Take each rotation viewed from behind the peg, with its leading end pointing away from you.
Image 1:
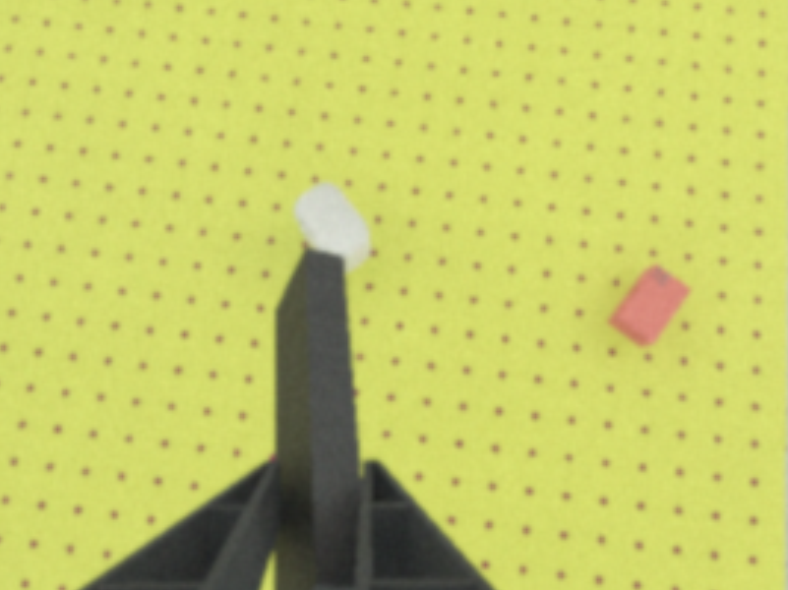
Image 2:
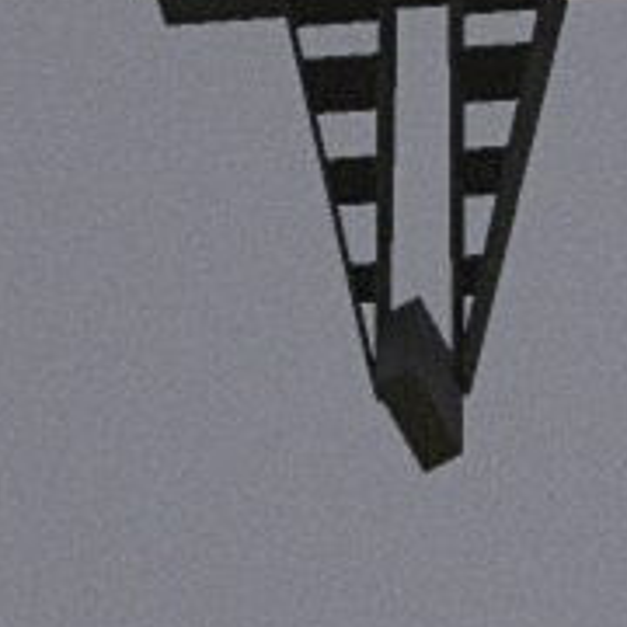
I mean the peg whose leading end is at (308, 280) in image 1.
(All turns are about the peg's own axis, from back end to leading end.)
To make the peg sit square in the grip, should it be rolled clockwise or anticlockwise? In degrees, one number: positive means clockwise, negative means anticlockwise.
-23.3
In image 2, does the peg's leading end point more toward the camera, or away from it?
toward
